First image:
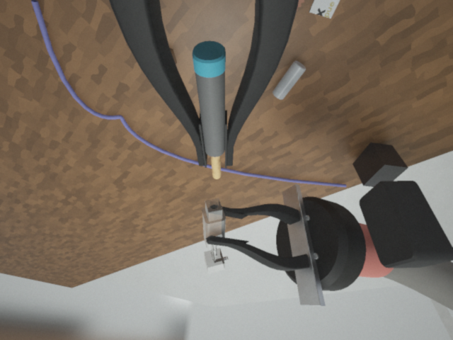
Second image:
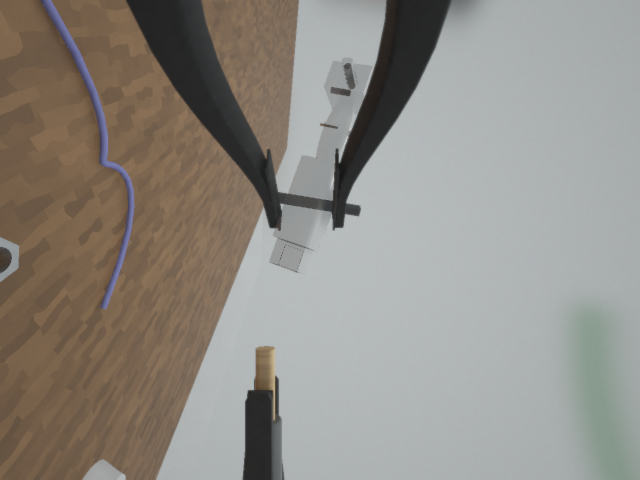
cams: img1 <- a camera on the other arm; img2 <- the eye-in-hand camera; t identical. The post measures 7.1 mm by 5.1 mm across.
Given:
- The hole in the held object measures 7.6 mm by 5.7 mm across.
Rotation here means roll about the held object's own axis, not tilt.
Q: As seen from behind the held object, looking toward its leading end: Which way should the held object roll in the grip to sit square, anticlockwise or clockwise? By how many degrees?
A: Anticlockwise, 16°

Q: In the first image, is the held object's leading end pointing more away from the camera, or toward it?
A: Toward

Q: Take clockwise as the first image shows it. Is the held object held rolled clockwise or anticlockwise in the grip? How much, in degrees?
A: Anticlockwise, 16°
